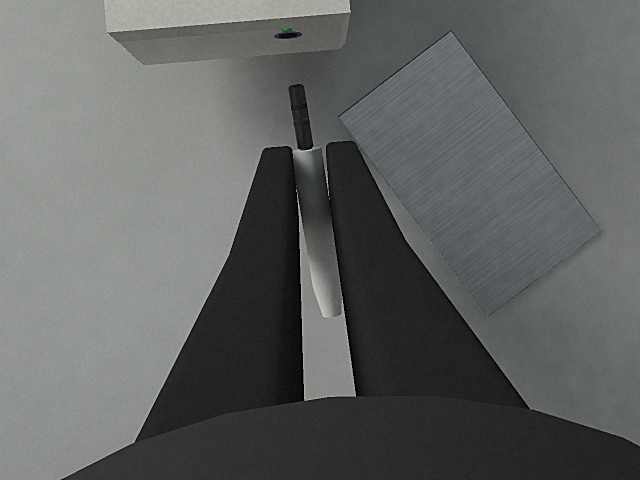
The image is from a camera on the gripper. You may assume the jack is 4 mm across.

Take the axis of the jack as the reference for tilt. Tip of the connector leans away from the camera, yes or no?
No
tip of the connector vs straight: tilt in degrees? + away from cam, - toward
-11.9°
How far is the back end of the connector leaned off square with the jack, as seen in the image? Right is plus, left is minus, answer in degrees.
4.3°
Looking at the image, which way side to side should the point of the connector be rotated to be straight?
Right
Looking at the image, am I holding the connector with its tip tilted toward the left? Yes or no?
Yes
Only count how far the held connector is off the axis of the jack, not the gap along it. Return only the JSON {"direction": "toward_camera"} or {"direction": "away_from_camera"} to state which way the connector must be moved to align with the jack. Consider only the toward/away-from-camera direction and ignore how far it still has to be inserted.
{"direction": "toward_camera"}
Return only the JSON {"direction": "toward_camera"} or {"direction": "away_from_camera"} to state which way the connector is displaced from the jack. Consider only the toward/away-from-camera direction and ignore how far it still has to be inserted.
{"direction": "away_from_camera"}
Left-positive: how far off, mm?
-0.7 mm
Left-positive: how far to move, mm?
0.7 mm
